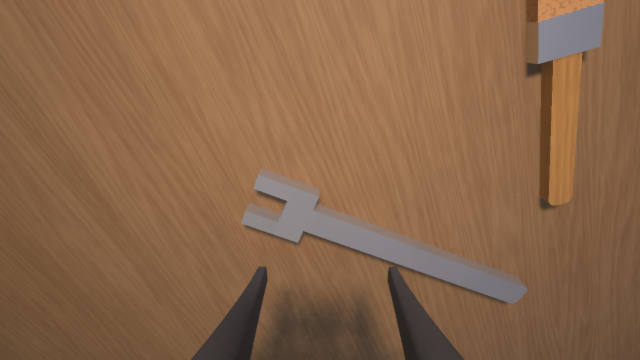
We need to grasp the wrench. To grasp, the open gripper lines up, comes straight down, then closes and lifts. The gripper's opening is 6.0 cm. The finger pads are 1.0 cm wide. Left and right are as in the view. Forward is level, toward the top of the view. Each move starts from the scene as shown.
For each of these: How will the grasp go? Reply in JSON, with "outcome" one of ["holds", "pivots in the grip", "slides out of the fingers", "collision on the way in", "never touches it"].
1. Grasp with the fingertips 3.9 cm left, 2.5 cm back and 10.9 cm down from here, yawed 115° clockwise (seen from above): {"outcome": "pivots in the grip"}
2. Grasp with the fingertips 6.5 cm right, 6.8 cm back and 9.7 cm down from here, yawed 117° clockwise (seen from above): {"outcome": "never touches it"}
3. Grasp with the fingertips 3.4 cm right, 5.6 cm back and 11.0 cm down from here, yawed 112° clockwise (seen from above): {"outcome": "holds"}
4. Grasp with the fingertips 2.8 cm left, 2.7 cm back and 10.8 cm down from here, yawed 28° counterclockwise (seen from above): {"outcome": "collision on the way in"}
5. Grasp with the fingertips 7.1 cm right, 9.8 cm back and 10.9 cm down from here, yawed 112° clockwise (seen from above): {"outcome": "collision on the way in"}
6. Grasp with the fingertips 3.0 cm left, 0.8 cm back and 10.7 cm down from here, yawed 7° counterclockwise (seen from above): {"outcome": "pivots in the grip"}
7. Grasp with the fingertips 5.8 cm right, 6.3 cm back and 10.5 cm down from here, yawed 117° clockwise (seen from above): {"outcome": "holds"}
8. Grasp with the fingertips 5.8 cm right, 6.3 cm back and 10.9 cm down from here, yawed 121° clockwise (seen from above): {"outcome": "holds"}
